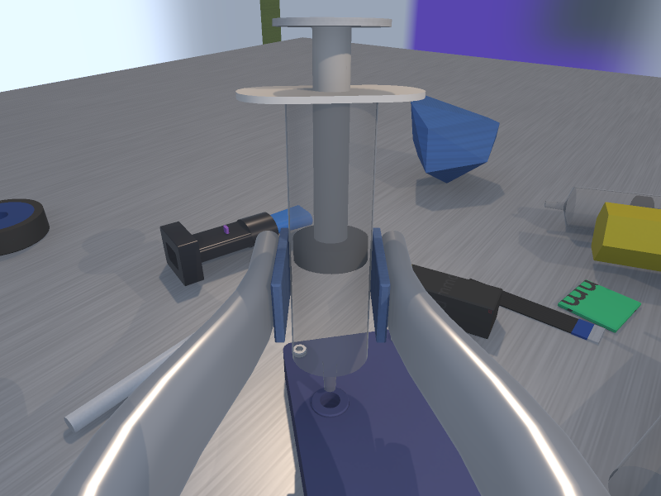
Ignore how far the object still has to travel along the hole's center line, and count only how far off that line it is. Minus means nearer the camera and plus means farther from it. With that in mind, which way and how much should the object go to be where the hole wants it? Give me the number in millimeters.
-1.7 mm
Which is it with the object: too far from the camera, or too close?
Too far from the camera, 1.7 mm.
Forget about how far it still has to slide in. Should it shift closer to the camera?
Yes
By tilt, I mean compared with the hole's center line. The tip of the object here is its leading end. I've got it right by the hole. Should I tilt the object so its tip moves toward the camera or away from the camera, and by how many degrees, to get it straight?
Tip away from the camera, 8°
